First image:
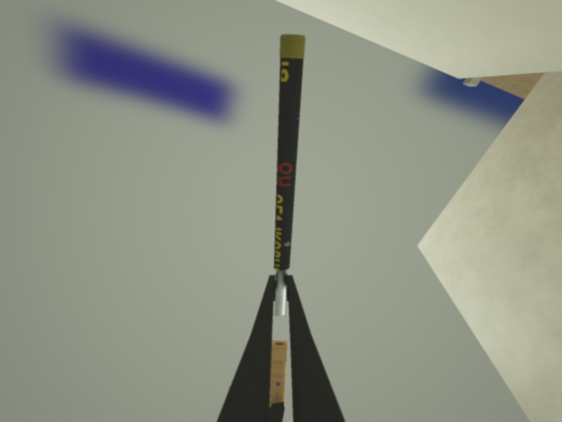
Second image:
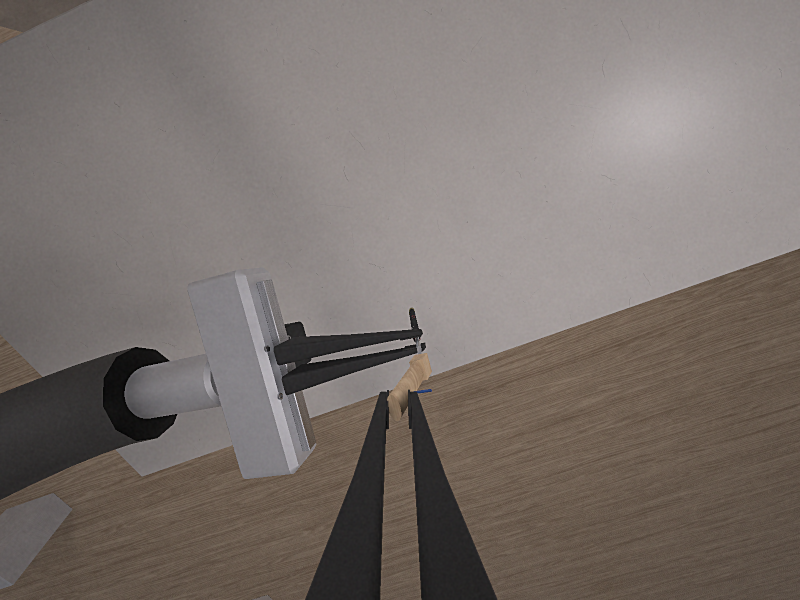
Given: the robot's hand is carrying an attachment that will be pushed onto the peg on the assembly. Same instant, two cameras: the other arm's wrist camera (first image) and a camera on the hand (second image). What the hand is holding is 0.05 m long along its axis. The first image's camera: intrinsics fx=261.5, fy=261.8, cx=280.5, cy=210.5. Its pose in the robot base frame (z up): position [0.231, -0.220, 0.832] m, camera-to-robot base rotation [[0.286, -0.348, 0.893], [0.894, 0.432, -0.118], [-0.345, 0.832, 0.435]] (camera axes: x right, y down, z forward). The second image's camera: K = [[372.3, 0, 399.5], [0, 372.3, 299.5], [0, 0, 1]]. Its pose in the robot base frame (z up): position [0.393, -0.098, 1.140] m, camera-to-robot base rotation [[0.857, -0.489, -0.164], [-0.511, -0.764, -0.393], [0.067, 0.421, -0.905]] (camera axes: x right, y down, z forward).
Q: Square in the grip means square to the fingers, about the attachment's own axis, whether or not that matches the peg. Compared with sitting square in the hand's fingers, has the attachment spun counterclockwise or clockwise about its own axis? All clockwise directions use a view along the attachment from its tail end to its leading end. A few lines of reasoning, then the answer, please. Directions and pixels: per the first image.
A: Across its leading end, its midline runs from [271, 343] to [287, 344]
Square in the fingers, that would run from [271, 344] to [287, 342]
So it's rolled about 15° counterclockwise
Answer: Counterclockwise
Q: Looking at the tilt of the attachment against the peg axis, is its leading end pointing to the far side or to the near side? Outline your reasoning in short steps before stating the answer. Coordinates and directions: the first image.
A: Leading end at [279, 343]
30 mm back along its center line: [278, 382]
If it were straight, that would be at [278, 370]
The difference has a component of 12.6 px to the near side
At about 1.45 px/mm, that's 12.6 / 1.45 = 8.7 mm
Its tail end leans asin(8.7 / 30) = 17° that way, so its leading end points to the far side
Answer: Far side
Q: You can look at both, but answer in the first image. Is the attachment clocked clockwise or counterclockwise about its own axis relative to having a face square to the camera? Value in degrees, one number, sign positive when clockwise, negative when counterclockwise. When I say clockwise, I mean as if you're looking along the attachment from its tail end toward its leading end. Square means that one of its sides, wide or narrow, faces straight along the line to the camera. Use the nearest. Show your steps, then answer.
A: Across its leading end, its midline runs from [271, 343] to [287, 344]
Square to the camera, that would run from [271, 343] to [287, 344]
So it's rolled about 0°
Answer: 0
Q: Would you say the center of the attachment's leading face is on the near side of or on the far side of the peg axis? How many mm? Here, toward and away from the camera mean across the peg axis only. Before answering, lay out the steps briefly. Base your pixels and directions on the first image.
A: The first image: leading end at [279, 343], peg at [279, 314]
The second image: leading end at [423, 363], peg at [419, 350]
Let g be the gap along the axis, d the offset away from the first image's camera, and s the offset to the right in the first image
s ≈ 0.9 mm
In the first image it looks 18.4 mm out along the axis: 0.65 g - 0.76 d = 18.4
In the second image it looks 0.6 mm across the axis (right is positive): 1.0 d - 0.08 s = 0.6
Solving: g = 29.1 mm, d = 0.7 mm
Answer: Far side, 0.7 mm
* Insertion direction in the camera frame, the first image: [0.04, -0.88, -0.47]
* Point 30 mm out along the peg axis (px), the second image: [422, 365]
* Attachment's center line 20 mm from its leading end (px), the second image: [413, 378]
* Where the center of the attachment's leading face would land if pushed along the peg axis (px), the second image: [420, 348]
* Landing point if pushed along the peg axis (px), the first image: [281, 313]
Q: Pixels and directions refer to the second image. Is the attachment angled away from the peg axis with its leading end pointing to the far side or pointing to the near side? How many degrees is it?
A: 0°
